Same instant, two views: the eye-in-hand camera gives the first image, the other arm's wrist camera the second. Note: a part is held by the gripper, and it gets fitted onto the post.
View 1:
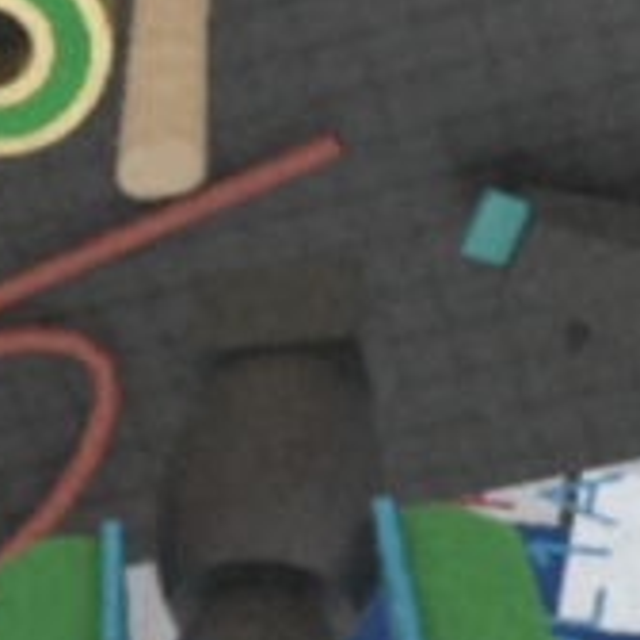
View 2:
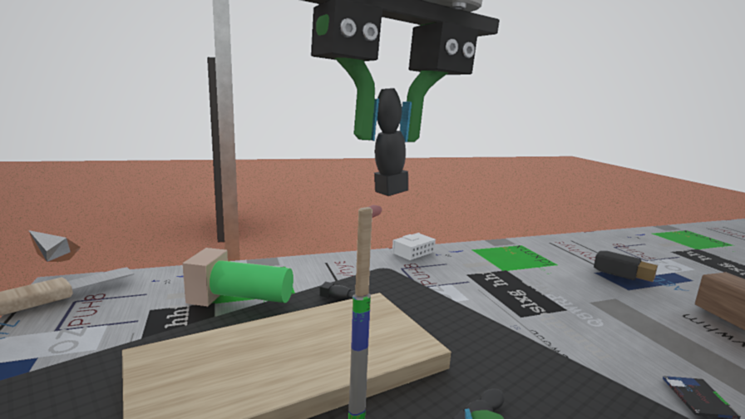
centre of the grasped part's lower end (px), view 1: [293, 318]
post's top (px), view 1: [160, 176]
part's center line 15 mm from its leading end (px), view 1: [275, 488]
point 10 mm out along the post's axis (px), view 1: [155, 262]
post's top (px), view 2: [365, 208]
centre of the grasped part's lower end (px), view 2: [391, 191]
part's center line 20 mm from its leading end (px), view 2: [389, 142]
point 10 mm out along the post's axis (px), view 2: [366, 184]
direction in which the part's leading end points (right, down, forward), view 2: [0.05, 0.94, 0.33]
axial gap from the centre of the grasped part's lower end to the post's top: 8.0 mm
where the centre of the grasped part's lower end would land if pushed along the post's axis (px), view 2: [390, 210]
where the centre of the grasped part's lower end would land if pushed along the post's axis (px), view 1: [288, 246]
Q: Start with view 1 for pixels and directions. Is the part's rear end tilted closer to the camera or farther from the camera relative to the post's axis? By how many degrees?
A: 1° farther
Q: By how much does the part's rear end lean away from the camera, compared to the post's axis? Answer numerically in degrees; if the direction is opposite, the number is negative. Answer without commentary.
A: 1
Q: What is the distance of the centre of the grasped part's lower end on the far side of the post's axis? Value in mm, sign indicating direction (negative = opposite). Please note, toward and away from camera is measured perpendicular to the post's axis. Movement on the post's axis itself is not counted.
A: 5.5
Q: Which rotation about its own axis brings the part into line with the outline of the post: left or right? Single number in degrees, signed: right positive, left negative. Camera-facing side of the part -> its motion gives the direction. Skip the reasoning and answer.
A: 2
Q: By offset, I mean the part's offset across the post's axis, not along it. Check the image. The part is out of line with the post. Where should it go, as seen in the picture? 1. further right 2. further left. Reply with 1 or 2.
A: 2
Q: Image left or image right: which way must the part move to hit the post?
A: Image left
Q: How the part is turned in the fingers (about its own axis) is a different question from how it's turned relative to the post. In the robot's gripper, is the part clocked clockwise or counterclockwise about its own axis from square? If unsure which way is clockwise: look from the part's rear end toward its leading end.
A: counterclockwise
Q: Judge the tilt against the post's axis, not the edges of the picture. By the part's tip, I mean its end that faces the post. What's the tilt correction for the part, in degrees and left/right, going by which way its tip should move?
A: 7° left
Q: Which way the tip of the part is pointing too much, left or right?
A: It points too much to the right.
